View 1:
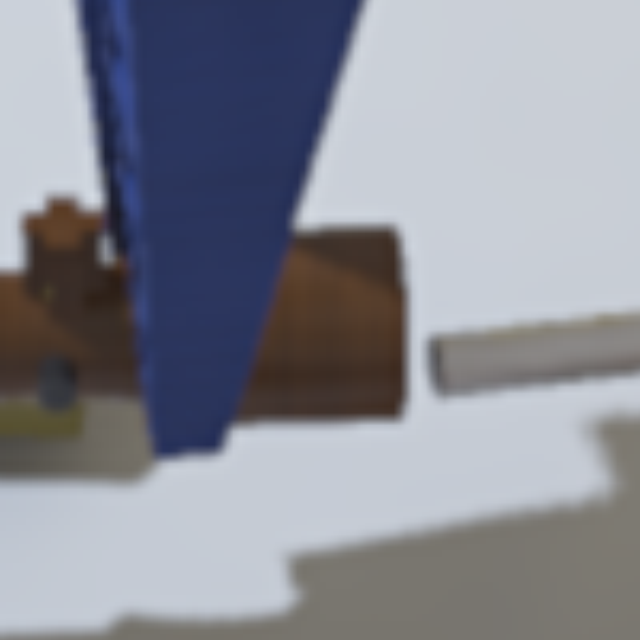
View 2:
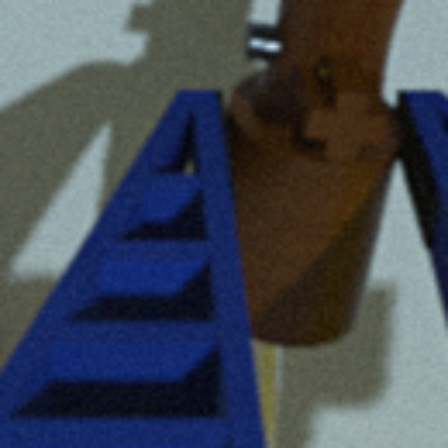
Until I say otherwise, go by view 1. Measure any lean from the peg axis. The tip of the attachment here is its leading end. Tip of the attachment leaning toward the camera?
Yes
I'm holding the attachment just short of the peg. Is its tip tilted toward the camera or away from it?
Toward the camera.
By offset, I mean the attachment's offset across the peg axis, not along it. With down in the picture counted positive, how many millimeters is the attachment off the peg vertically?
-3.7 mm
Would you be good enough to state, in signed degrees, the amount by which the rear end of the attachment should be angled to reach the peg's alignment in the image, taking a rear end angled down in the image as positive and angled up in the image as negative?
+5°
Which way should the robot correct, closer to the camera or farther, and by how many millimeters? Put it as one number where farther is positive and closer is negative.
+1.5 mm
